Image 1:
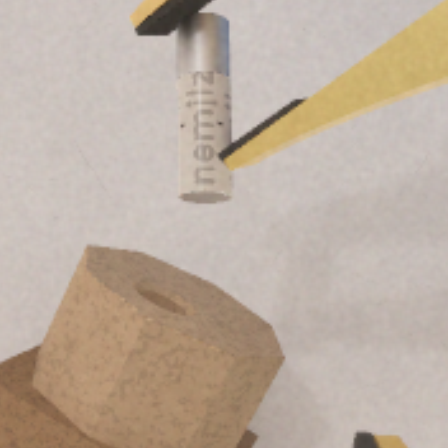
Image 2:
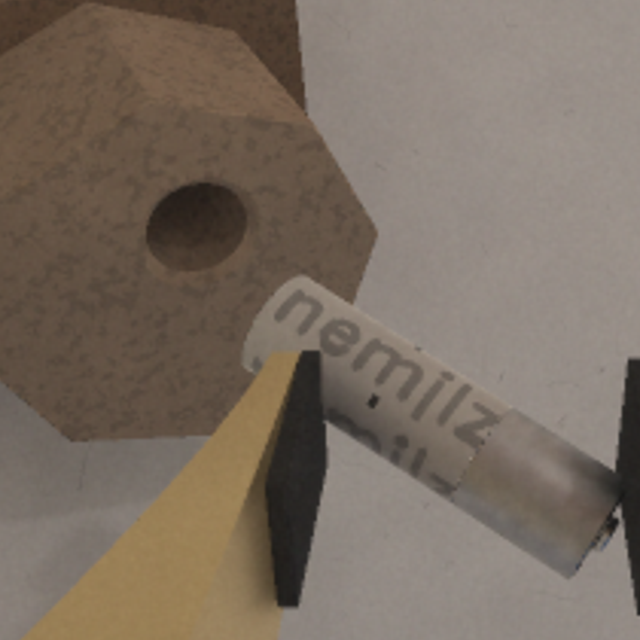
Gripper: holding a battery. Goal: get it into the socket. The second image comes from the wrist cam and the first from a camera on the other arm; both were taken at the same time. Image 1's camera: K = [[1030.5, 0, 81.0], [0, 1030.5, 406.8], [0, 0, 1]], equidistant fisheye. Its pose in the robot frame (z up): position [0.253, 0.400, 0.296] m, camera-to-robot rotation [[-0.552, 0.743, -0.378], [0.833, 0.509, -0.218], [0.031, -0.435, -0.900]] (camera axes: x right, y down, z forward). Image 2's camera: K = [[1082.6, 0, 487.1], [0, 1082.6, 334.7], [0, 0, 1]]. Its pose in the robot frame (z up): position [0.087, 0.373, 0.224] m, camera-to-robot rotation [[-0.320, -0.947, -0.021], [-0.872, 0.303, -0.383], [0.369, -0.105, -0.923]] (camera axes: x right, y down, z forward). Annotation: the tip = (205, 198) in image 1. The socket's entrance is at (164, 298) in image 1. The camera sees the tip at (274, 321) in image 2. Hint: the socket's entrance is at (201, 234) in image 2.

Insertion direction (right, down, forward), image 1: [-0.40, 0.83, 0.40]
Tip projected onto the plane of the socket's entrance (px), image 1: (155, 299)
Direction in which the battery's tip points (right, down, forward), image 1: [-0.01, 1.00, -0.03]
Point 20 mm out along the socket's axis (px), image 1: (195, 234)
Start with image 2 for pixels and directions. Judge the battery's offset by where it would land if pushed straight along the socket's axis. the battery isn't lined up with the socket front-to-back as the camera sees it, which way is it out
forward, toward the camera
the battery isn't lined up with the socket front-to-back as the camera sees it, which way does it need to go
back, away from the camera
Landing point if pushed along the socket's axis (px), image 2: (200, 204)
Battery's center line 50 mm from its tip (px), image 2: (601, 531)
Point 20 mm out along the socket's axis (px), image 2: (245, 307)
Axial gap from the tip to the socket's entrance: 30.9 mm
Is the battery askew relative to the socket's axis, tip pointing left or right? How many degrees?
Left, 23.6°
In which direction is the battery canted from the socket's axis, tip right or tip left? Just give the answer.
Left
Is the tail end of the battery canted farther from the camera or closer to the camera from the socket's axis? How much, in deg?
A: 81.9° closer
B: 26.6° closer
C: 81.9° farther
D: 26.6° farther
D
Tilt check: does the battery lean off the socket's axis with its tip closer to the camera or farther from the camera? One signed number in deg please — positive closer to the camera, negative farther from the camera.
26.6
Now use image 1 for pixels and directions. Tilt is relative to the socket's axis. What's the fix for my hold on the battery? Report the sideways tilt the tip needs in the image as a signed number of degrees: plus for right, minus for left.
-26.0°
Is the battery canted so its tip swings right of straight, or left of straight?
Right
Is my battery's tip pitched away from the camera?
No.
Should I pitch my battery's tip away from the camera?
Yes.
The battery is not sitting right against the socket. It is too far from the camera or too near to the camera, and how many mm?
Too near to the camera, by 5.0 mm.
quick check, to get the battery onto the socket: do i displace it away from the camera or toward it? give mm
away from the camera, 5.0 mm
